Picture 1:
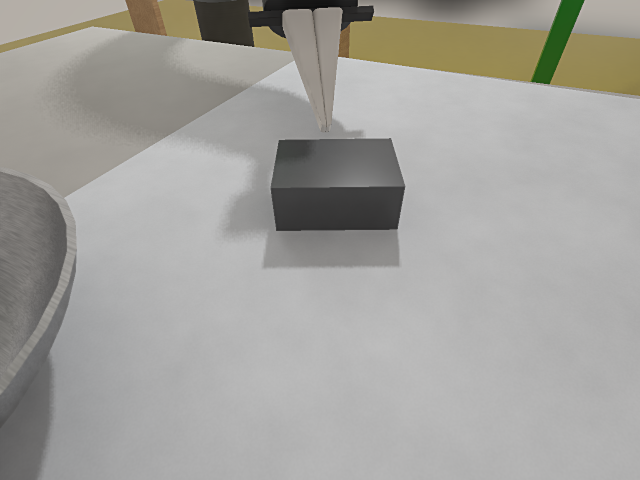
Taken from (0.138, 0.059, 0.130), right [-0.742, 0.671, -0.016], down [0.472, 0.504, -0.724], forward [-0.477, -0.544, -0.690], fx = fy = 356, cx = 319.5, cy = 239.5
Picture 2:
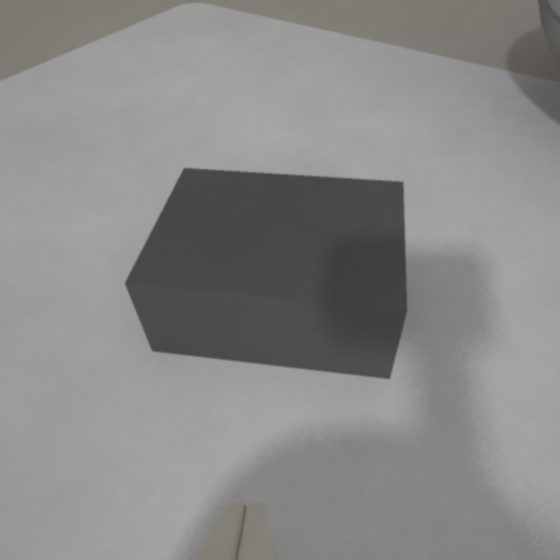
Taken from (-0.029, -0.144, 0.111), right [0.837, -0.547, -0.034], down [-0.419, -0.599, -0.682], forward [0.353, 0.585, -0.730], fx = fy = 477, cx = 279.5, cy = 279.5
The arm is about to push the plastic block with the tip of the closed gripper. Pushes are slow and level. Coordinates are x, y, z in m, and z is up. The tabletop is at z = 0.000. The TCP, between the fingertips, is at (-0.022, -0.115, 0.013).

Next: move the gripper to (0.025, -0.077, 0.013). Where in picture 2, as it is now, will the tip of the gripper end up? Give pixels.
(324, 296)

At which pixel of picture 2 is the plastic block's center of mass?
(279, 265)

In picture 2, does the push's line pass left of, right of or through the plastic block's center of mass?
Right of it

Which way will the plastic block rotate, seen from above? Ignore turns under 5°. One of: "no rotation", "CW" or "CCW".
CCW

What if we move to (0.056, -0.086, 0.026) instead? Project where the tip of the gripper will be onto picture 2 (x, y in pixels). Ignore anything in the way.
(441, 231)

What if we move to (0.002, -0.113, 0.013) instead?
(339, 449)

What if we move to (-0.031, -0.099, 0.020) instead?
(161, 466)
